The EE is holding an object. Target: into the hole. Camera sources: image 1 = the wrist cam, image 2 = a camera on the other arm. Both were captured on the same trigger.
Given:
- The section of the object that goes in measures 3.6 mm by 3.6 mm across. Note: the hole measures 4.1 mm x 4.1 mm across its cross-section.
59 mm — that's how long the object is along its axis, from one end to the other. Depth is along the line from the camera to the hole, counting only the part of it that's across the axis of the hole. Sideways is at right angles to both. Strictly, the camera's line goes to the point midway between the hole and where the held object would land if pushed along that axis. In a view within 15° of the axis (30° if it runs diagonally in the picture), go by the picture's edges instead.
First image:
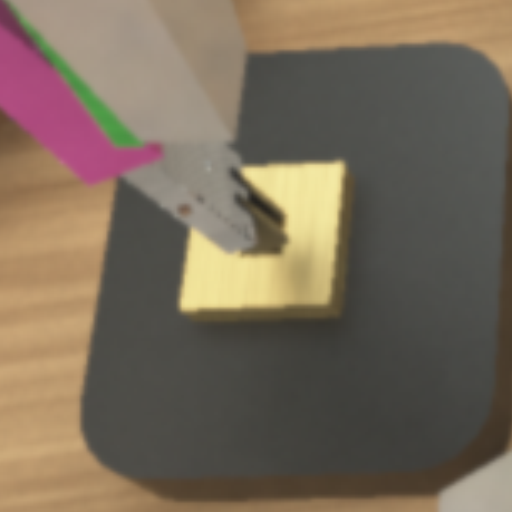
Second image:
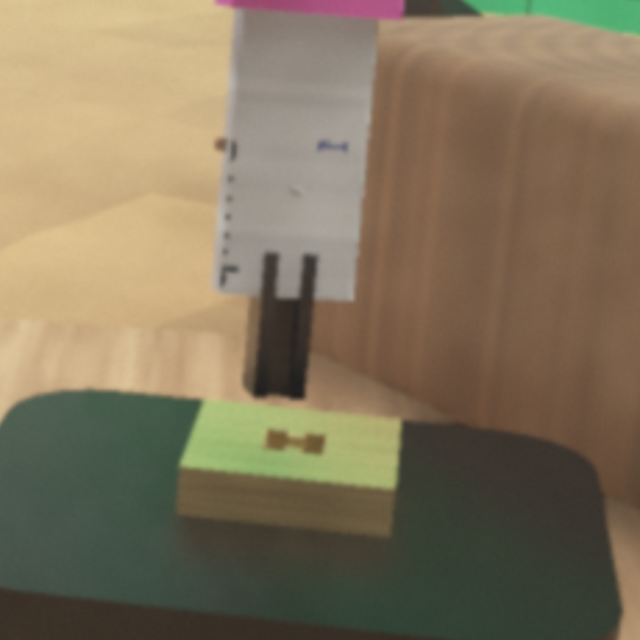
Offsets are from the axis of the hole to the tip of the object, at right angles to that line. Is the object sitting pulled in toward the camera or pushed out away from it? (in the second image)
Pulled in toward the camera, 2 mm.

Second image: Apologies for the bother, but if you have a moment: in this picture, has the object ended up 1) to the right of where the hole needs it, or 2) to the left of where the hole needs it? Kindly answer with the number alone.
2

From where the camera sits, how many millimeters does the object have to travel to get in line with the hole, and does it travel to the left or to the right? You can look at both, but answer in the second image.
2 mm, to the right

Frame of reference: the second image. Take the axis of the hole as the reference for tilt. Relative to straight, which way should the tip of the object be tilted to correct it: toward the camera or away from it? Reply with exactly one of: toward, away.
away

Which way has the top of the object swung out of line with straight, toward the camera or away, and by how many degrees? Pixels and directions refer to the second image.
Away from the camera, 7°

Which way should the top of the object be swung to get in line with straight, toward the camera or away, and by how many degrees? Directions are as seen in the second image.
Toward the camera, 7°
